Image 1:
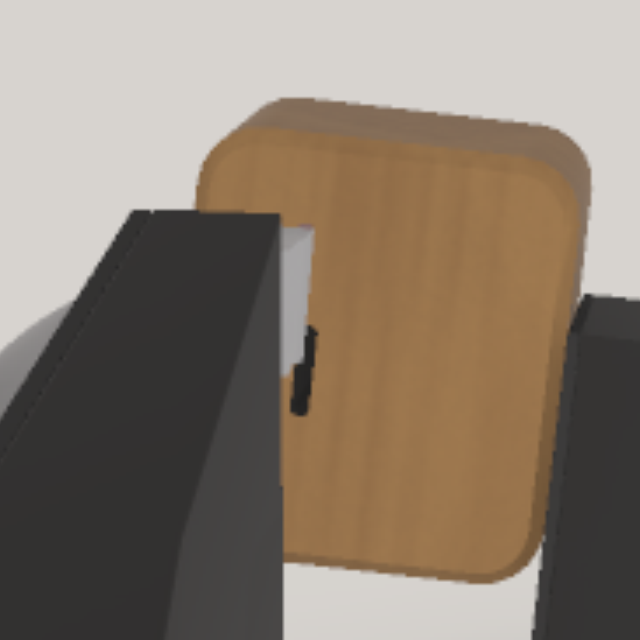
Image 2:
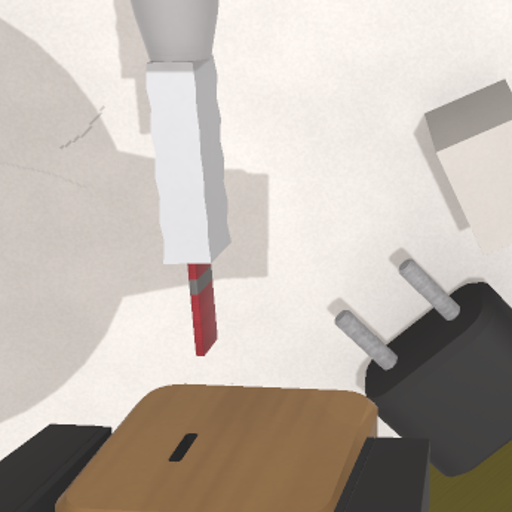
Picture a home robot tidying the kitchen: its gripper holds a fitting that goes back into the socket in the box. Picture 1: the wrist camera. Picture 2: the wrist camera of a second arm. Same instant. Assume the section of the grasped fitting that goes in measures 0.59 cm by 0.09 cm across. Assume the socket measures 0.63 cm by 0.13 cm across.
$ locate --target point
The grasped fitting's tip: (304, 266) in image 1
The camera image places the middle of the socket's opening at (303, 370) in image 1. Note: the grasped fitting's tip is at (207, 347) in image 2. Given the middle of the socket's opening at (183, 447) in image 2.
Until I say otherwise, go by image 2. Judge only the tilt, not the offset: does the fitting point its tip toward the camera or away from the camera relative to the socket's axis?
toward
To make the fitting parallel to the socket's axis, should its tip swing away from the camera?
yes
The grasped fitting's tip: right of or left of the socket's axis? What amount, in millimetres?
3.0 mm right
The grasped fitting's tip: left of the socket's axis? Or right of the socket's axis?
right
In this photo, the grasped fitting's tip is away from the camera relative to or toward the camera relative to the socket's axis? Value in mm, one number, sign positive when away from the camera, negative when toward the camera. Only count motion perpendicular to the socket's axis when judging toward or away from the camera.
8.3
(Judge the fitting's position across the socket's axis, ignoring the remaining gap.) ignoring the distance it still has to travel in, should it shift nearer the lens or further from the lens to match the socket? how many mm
nearer the lens, 8.3 mm
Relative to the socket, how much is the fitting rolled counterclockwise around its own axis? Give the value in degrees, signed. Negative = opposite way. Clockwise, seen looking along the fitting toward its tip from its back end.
1.9
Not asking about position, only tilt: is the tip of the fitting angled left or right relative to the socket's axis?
right
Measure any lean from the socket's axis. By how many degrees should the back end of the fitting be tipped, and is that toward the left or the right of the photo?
1.8°, toward the right.
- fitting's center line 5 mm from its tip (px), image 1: (288, 278)
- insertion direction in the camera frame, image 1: [0.00, -0.02, 1.00]
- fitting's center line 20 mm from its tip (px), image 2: (190, 163)
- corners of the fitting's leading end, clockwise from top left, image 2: (210, 338), (218, 338), (204, 356), (195, 357)
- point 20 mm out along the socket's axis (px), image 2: (171, 260)
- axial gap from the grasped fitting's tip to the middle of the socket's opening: 7.4 mm
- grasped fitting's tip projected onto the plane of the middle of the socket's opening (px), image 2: (210, 410)
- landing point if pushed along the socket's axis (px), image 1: (320, 245)
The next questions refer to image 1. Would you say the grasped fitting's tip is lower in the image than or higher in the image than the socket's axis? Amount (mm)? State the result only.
8.7 mm higher
